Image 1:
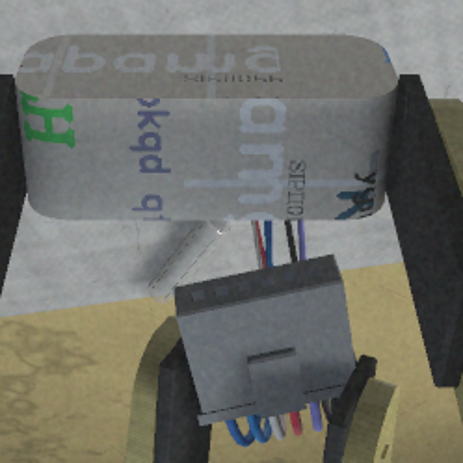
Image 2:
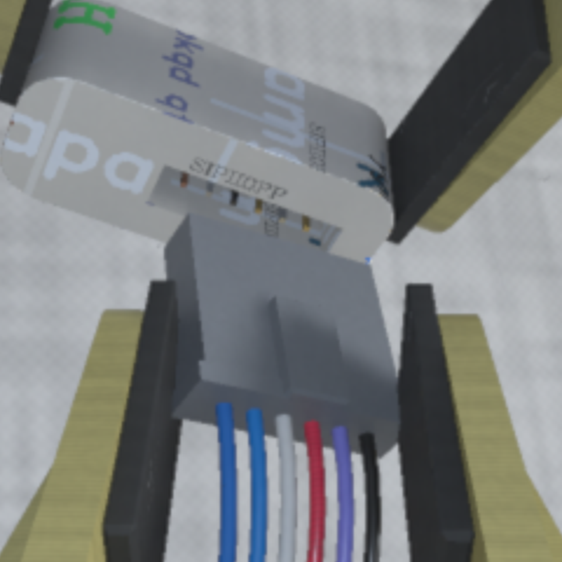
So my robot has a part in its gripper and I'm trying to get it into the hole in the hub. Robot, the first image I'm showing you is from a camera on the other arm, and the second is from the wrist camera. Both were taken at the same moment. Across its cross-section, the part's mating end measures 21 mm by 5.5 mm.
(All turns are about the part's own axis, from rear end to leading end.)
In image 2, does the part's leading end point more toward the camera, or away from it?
Away

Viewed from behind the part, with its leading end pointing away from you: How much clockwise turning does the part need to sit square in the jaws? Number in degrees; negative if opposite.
-30

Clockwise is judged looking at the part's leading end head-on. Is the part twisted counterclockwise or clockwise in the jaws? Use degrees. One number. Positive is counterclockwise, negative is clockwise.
30

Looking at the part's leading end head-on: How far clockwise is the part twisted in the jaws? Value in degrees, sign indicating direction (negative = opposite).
-30

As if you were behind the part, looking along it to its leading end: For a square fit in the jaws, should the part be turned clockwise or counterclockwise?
Counterclockwise
